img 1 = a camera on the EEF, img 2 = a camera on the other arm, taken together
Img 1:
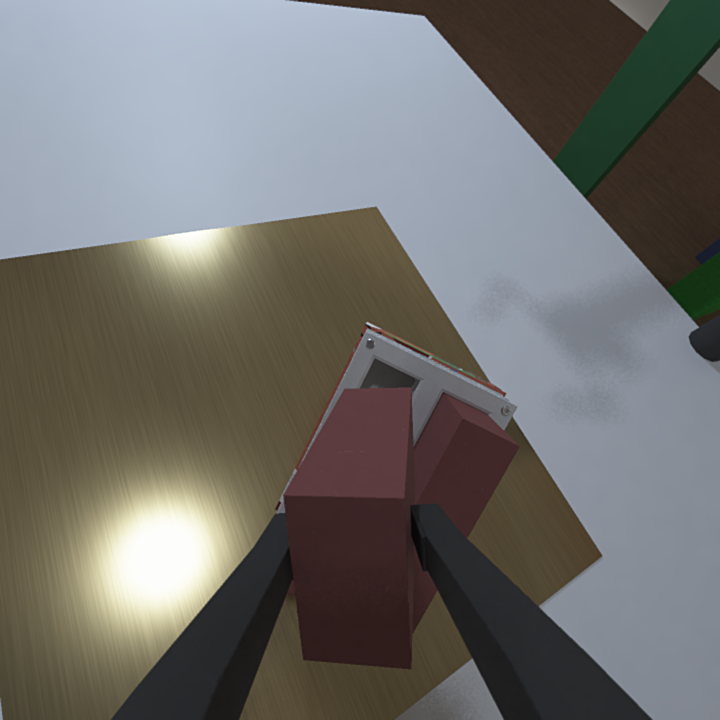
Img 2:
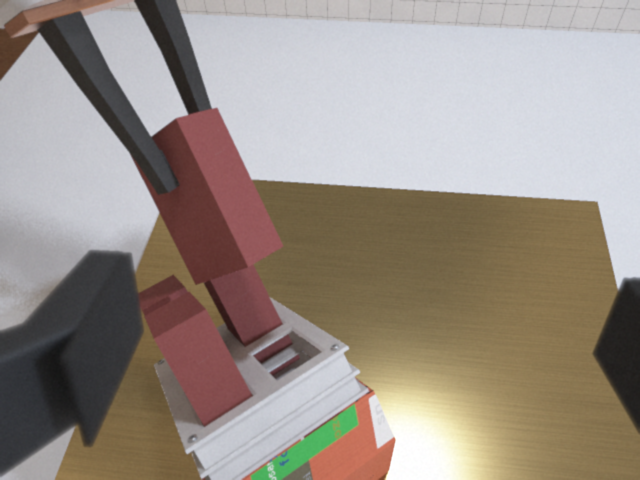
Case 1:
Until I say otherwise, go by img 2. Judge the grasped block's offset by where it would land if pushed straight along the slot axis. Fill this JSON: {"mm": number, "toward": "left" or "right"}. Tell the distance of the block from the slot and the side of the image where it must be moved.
{"mm": 1.1, "toward": "right"}

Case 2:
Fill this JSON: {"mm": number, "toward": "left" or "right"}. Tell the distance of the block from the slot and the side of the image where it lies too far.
{"mm": 1.1, "toward": "left"}

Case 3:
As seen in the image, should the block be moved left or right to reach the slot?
Right

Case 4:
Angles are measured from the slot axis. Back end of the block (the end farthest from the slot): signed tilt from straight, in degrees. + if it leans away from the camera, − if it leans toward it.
9°

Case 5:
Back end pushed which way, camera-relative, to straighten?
Toward the camera.

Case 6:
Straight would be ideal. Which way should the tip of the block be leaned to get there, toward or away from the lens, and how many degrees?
Away from the lens, 9°
